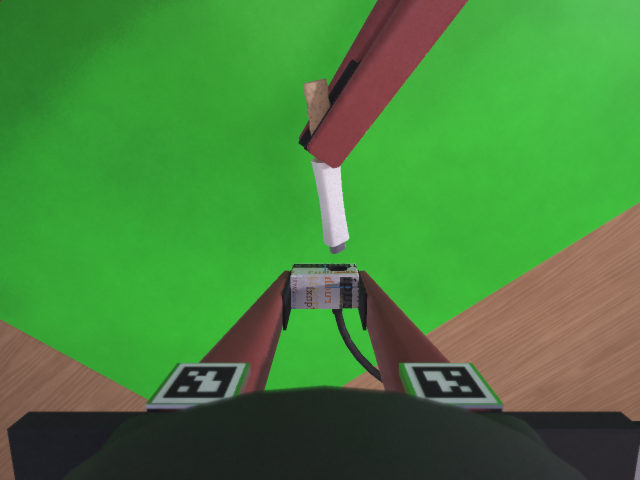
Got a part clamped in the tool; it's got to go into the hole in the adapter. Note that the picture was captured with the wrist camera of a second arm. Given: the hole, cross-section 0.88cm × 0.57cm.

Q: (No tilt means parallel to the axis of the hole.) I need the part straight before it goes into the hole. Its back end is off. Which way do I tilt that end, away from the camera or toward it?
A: Away from the camera.
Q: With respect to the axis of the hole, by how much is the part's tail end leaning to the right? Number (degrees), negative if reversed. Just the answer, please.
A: -7
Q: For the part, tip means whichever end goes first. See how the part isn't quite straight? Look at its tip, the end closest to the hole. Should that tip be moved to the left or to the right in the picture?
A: Left
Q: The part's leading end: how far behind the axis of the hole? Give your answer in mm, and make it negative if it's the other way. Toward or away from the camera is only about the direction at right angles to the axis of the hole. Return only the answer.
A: +1.4
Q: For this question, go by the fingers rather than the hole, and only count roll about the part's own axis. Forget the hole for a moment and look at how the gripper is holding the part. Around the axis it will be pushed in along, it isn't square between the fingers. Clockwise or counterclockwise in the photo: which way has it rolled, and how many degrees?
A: counterclockwise, 21 degrees
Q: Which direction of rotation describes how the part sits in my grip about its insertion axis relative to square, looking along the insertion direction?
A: Counterclockwise
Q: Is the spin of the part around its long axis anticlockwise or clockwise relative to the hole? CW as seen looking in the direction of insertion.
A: Anticlockwise
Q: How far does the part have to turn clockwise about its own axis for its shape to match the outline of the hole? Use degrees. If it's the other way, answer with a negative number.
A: +36
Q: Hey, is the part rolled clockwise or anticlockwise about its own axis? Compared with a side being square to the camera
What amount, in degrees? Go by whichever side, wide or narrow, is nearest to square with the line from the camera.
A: 35 degrees anticlockwise
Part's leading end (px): (337, 249)
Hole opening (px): (337, 268)
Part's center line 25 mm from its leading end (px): (331, 199)
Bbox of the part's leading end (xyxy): [330, 245, 345, 253]
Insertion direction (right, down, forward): [0.00, 0.96, 0.28]
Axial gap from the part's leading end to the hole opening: 8.5 mm
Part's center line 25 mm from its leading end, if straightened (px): (338, 194)
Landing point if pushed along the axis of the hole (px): (337, 267)
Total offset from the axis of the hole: 1.4 mm
